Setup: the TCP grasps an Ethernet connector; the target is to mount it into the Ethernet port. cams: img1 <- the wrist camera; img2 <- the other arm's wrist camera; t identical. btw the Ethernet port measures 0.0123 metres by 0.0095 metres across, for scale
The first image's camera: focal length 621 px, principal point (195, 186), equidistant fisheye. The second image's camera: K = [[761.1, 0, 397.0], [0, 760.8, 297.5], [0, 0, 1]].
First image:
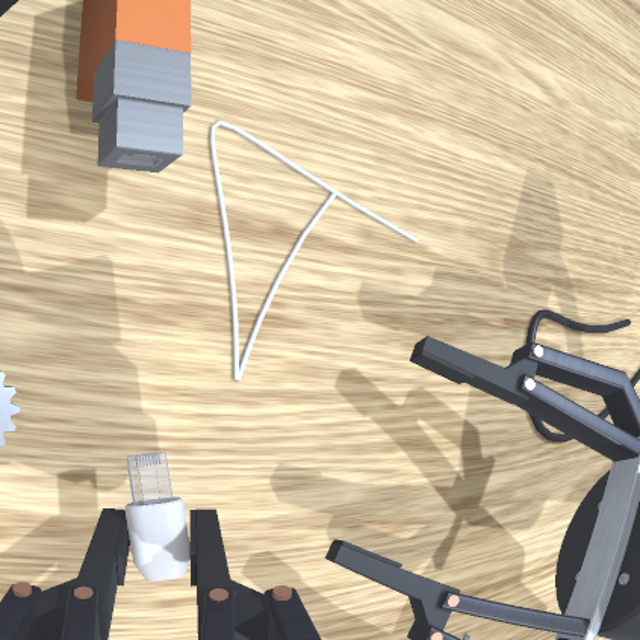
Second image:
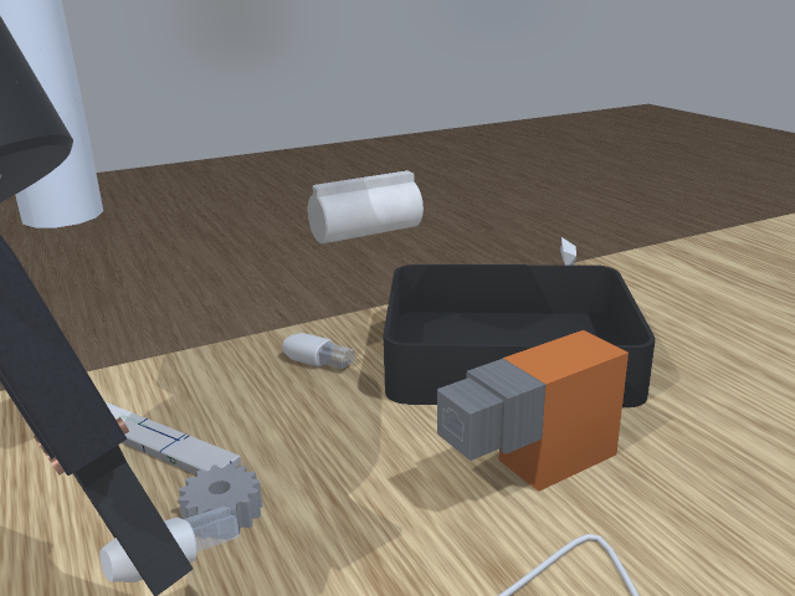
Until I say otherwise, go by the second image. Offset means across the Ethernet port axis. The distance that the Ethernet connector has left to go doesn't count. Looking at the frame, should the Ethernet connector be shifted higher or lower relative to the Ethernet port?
Higher
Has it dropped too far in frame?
Yes
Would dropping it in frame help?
No
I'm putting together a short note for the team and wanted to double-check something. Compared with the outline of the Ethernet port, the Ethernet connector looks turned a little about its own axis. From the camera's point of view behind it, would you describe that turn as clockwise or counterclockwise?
Counterclockwise
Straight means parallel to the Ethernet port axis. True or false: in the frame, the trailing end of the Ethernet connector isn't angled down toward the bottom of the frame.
True
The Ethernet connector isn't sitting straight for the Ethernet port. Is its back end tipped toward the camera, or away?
Toward
